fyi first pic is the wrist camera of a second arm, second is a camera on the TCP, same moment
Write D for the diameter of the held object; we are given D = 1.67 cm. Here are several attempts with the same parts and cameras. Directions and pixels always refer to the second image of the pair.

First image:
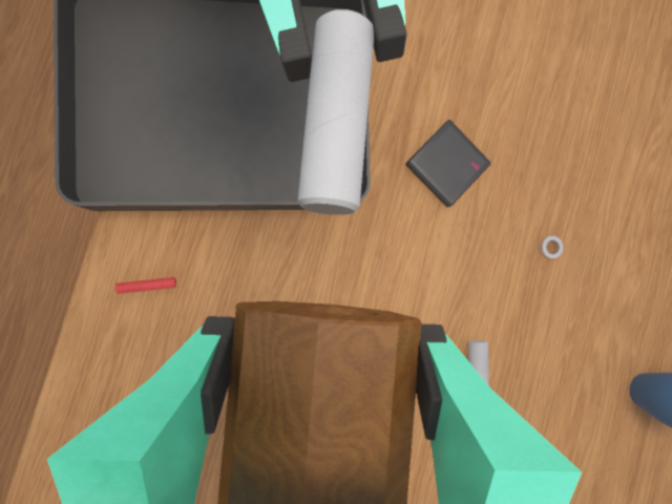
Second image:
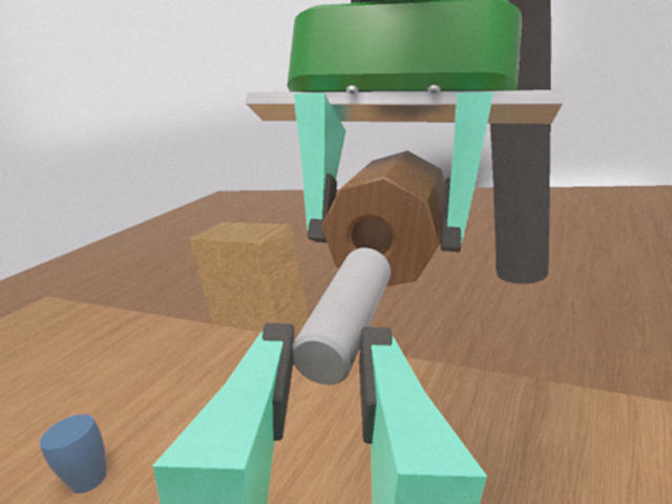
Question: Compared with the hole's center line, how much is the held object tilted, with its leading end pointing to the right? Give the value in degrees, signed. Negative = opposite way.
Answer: 0
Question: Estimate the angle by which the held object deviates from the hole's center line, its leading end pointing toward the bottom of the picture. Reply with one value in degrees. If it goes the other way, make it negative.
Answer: -4
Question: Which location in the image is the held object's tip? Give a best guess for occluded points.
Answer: [368, 268]
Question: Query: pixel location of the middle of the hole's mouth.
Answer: [370, 238]

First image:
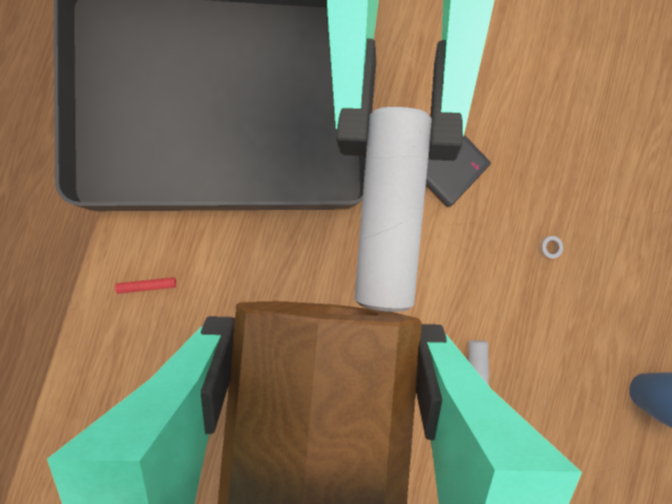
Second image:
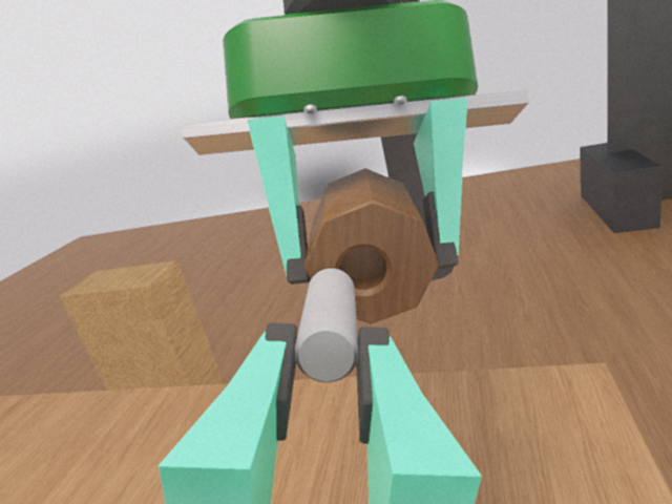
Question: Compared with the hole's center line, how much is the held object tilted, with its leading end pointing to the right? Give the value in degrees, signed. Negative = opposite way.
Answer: 0
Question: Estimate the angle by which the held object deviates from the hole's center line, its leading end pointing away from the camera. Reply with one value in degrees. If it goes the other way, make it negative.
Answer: +7
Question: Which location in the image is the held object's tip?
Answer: [331, 289]
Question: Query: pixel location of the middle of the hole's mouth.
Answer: [363, 270]
